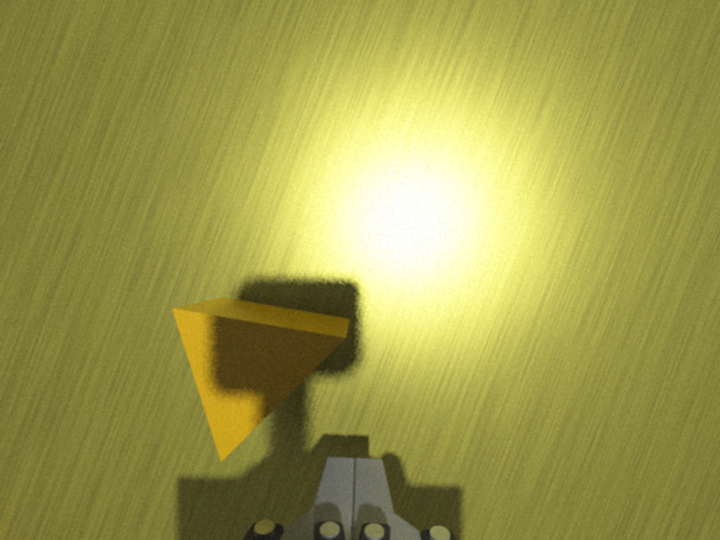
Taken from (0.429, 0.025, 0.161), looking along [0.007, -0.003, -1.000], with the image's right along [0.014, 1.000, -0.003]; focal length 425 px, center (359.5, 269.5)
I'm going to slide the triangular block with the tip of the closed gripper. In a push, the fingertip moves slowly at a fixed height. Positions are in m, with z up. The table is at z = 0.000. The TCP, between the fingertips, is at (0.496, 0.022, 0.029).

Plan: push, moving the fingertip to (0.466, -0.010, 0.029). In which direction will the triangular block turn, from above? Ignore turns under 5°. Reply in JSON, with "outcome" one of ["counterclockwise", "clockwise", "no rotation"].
{"outcome": "clockwise"}
